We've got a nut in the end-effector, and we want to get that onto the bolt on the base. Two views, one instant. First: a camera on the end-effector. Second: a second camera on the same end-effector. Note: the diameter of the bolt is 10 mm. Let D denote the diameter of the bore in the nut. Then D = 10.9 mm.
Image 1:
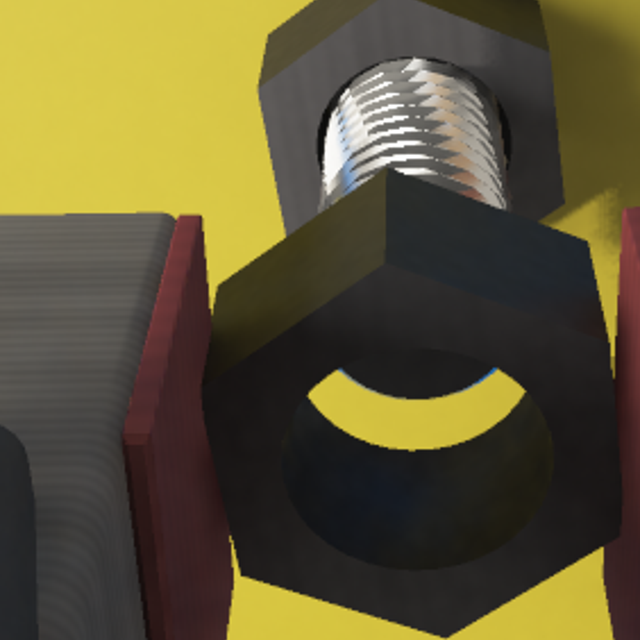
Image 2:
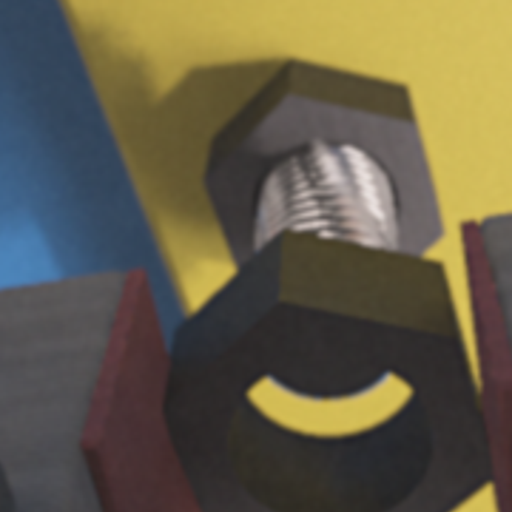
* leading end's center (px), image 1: (415, 350)
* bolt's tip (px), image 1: (417, 317)
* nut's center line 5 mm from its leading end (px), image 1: (416, 414)
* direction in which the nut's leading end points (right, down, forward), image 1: [-0.02, -0.49, 0.87]
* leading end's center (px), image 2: (329, 359)
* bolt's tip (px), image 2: (327, 338)
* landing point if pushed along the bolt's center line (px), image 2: (329, 336)
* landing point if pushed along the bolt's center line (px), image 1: (415, 320)

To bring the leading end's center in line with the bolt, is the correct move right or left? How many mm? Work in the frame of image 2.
left, 0.1 mm

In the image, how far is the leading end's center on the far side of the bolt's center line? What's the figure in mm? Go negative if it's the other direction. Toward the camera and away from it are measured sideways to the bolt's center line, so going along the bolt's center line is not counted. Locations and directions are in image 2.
-0.2

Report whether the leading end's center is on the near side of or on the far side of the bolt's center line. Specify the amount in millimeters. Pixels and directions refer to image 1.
far side, 0.2 mm

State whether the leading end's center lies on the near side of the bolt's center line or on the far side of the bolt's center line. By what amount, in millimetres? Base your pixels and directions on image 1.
far side, 0.2 mm
